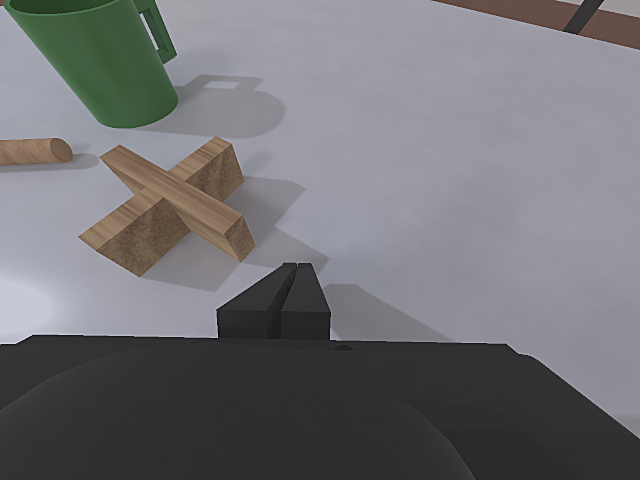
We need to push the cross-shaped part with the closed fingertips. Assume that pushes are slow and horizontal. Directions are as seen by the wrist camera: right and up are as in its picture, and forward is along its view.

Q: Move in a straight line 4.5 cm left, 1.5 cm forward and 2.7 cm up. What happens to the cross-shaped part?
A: It slides along with almost no turn.

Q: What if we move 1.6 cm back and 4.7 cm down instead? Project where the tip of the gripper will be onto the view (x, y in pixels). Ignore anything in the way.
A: (295, 377)
